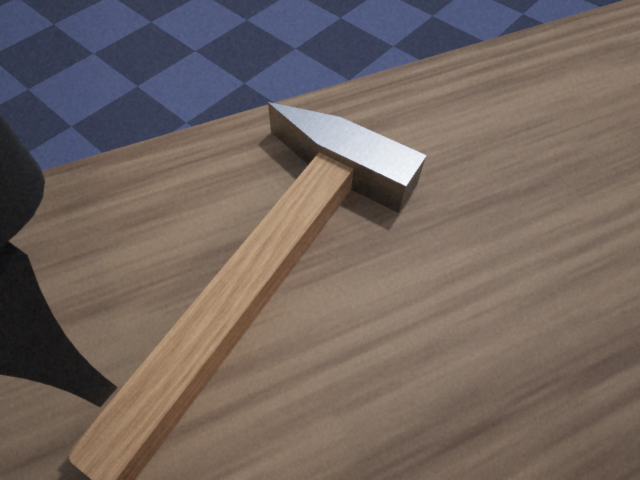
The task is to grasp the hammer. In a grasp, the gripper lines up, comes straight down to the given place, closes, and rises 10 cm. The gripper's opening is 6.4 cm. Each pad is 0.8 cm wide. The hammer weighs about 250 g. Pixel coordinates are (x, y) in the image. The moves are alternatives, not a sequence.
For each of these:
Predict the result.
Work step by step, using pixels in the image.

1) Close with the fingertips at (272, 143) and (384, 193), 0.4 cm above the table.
Way in: a finger hits the hammer at (390, 178).
Answer: A finger hits the hammer on the way in.

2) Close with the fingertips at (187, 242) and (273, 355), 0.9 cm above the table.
Way in: clear.
The fingers overlap it by 0.7 cm from their tips.
Width at the pads: 2.1 cm
Once gripped, the pads press on it about 15° from head-on.
Weight: about 250 g
Center of mass: (340, 169), 8.2 cm horizontally from the middle of where it's gripped
That's more twist than the pads can resist.
Answer: It swings in the fingers, since they grip too far from its center of mass.
